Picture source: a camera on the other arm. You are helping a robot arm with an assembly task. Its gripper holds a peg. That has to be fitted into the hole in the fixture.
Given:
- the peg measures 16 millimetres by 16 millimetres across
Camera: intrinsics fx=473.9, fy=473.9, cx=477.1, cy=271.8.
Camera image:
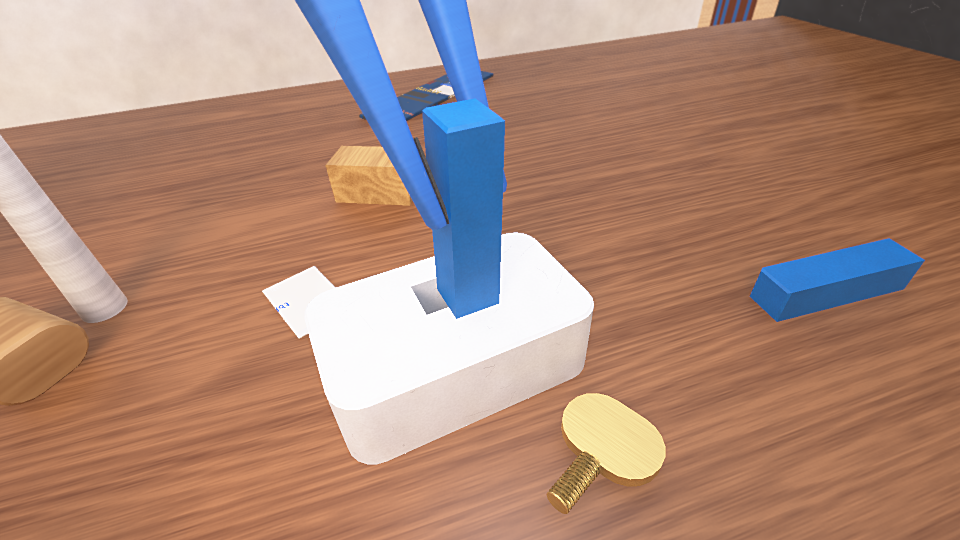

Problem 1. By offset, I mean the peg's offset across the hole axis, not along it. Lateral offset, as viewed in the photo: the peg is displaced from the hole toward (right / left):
Right
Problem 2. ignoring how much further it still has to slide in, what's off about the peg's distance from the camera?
it's too close
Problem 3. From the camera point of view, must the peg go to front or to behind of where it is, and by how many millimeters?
To behind, 5 mm
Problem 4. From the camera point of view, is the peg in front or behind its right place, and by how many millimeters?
In front, 5 mm
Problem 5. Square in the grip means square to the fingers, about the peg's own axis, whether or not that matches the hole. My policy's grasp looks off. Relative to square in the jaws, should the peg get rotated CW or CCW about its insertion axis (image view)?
CCW
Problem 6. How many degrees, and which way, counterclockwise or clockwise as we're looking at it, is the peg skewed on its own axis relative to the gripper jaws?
18 degrees clockwise
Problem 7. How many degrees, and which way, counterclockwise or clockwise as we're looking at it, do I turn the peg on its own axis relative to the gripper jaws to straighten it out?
18 degrees counterclockwise
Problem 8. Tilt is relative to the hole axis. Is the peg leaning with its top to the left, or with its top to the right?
Top to the right
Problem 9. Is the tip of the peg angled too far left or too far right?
Too far left
